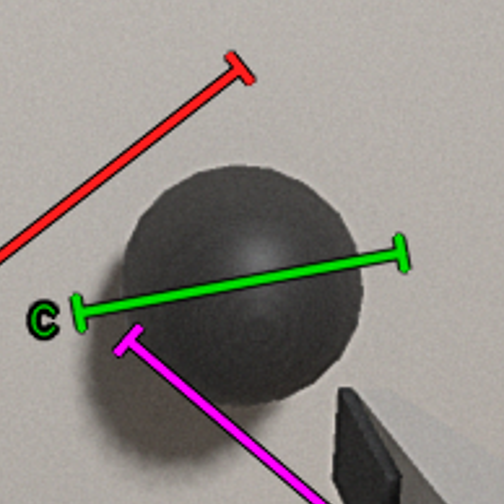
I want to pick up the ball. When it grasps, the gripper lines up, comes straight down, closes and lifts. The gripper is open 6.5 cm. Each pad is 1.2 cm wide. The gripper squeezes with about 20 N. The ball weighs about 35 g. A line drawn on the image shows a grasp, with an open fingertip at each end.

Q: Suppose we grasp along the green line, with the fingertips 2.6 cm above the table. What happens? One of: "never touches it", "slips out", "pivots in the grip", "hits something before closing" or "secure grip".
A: secure grip
